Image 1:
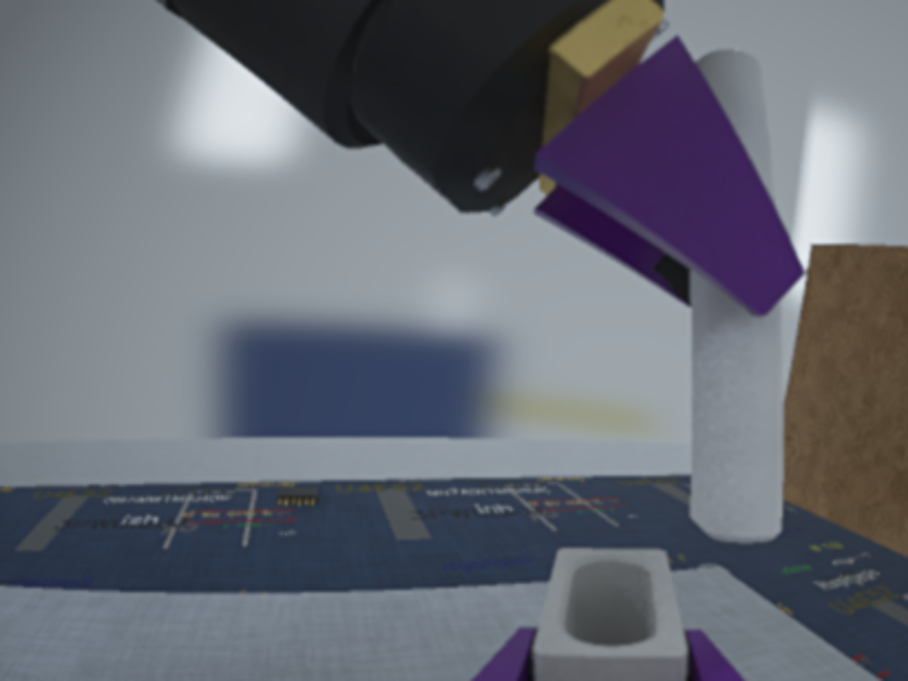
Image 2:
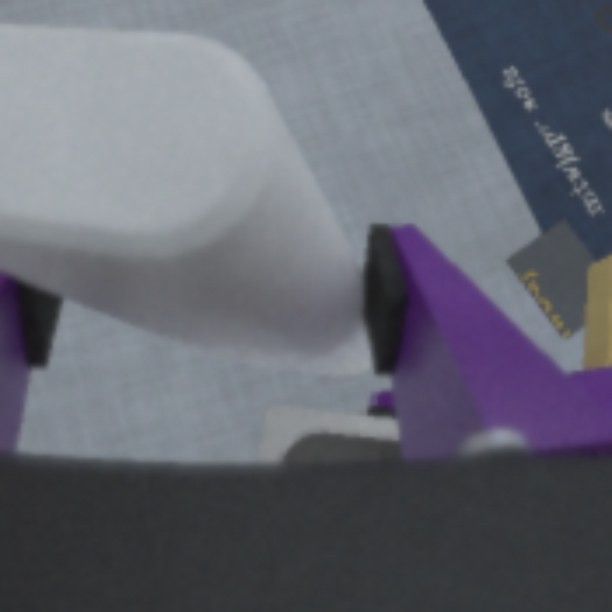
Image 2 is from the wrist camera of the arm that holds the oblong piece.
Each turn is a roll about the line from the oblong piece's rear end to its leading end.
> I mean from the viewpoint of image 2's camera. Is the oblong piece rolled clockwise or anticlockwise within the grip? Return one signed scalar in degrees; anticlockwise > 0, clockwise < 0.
-8.9
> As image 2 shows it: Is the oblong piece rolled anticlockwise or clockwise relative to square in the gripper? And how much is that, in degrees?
Clockwise, 8.9°
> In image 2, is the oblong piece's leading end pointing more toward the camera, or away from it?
Away
